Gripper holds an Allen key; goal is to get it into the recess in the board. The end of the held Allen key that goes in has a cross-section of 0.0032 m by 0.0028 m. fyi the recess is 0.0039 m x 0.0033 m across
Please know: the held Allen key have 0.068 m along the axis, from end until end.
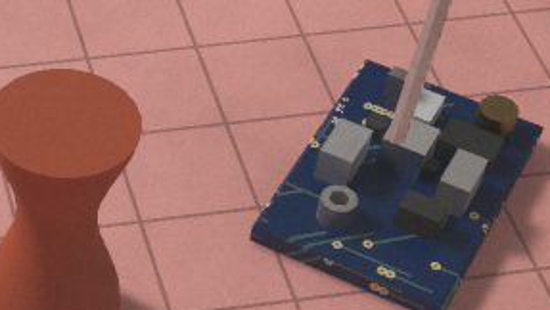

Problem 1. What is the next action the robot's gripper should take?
Swing the Allen key's top 7.0 degrees toward the camera, pivoting on its bottom. Move the Allen key 6.4 mm left and 4.2 mm away from the camera. Then push it straight in.
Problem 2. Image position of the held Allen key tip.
[395, 139]
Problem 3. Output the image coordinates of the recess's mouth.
[339, 198]
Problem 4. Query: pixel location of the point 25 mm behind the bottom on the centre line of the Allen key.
[437, 14]
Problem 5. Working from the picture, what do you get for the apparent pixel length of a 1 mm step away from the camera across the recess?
4.0
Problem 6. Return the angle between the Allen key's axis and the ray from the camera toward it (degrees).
54.4 degrees
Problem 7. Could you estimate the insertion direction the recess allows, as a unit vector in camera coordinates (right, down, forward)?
[-0.01, 0.65, 0.76]
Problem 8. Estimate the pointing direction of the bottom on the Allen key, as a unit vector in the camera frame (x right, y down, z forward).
[-0.08, 0.72, 0.69]
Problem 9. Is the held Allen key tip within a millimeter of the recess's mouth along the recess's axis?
no
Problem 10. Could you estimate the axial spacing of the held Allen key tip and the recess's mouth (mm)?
20.9 mm
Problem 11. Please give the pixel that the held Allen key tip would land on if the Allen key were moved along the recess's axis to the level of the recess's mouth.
[370, 223]
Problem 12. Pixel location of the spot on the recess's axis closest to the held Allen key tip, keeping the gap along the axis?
[362, 113]
